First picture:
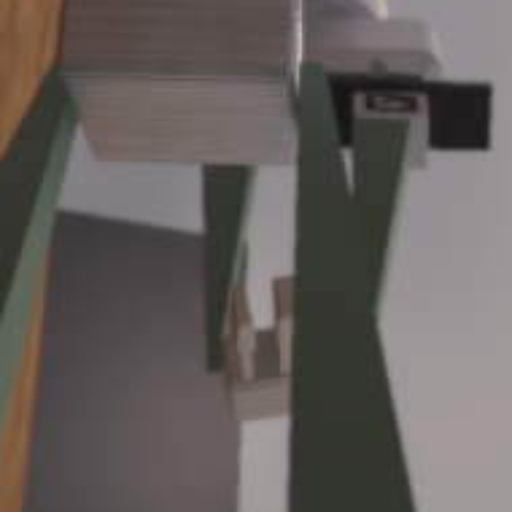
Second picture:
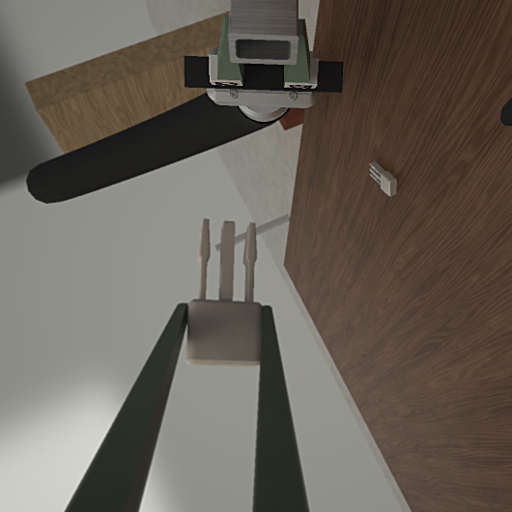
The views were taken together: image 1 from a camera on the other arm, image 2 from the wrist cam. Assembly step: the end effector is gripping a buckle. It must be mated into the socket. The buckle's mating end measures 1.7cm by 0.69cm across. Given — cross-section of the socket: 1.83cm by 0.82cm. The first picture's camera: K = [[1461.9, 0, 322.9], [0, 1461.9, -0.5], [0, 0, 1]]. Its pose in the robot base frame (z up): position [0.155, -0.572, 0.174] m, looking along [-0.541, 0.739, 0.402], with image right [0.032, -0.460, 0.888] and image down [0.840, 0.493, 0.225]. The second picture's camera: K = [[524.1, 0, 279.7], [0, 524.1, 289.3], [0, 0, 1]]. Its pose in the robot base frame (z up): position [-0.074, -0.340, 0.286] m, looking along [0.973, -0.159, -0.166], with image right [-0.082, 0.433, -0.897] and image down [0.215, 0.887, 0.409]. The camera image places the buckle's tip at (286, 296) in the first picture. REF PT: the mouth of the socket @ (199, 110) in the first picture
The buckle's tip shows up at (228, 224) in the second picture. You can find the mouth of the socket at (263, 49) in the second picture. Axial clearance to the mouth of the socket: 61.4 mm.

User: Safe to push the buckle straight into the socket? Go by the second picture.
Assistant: No. Tilt the buckle's back end 9° to the near side, pivoting on its tip. Turn it 11° counterclockwise, as seen from its back end. Move the buckle 8.5 mm right and 6.7 mm to the near side. Then push it straight in.
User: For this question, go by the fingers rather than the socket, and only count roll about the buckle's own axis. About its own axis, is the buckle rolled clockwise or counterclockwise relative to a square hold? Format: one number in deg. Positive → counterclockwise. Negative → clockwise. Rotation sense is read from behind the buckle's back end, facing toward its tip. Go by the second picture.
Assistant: -11
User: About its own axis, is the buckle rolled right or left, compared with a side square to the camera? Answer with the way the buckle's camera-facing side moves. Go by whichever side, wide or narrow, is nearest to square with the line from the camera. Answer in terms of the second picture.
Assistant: Right
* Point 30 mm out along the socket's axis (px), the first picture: (215, 190)
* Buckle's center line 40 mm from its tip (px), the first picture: (287, 385)
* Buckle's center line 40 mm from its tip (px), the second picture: (223, 359)
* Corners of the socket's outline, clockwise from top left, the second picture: (234, 38), (291, 40), (290, 60), (236, 58)
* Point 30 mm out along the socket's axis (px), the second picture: (260, 124)
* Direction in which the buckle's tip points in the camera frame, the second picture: [0.01, -0.98, 0.21]
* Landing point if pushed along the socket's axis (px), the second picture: (237, 63)
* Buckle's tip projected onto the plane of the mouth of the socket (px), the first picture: (277, 166)
